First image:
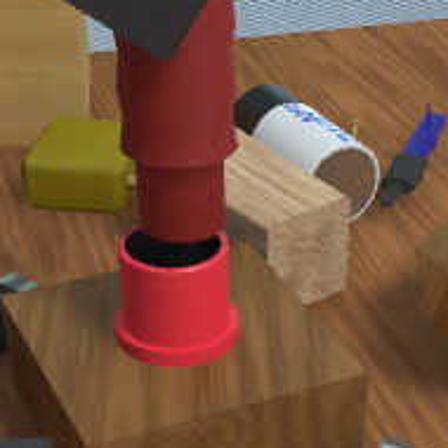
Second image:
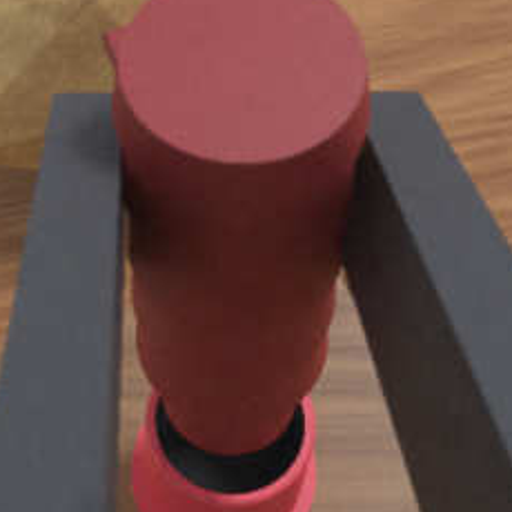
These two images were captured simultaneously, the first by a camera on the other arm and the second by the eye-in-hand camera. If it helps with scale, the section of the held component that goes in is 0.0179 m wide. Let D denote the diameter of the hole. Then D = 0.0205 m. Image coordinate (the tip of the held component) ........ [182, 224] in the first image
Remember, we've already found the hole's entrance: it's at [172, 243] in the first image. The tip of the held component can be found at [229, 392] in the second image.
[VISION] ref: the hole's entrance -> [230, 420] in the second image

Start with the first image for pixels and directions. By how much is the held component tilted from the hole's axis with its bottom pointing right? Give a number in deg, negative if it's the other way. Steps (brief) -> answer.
Bottom at [182, 224]
30 mm back along its center line: [176, 83]
If it were straight, that would be at [176, 85]
The difference has a component of 0.5 px right
At about 5.18 px/mm, that's 0.5 / 5.18 = 0.1 mm
Its upper end leans asin(0.1 / 30) = 0° that way
So: 0
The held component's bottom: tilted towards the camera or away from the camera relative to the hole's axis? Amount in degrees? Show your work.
If it were straight, the held component would be seen about 62° from end-on
It's seen about 64° from end-on
Its upper end leans 64 - 62 = 2° away from the camera, so its bottom points towards the camera
So: towards, 2°
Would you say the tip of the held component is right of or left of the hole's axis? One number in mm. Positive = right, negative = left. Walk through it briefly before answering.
Bottom at [182, 224], hole at [172, 243]
Gap along the axis ≈ 4.4 mm
Pushed straight in, it lands at [183, 243]
Its miss has a component of 10.4 px right
Scale that way ≈ 4.77 px/mm
Offset = 10.4 / 4.77 = 2.2 mm
So: +2.2
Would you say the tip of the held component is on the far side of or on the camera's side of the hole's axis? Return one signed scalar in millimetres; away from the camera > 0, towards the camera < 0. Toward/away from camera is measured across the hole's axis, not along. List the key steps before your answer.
The first image: bottom at [182, 224], hole at [172, 243]
The second image: bottom at [229, 392], hole at [230, 420]
Let g be the gap along the axis, d the offset away from the first image's camera, and s the offset to the right in the first image
s ≈ 2.2 mm
In the first image it looks 3.9 mm out along the axis: 0.88 g + 0.48 d = 3.9
In the second image it looks -0.6 mm across the axis (right is positive): -0.98 d - 0.18 s = -0.6
Solving: g = 4.3 mm, d = 0.2 mm
So: +0.2
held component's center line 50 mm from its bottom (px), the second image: [236, 195]
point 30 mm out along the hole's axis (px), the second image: [243, 322]
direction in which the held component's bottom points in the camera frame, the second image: [0.05, 0.58, 0.81]
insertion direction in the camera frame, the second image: [0.01, 0.58, 0.81]
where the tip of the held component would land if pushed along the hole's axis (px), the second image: [227, 405]
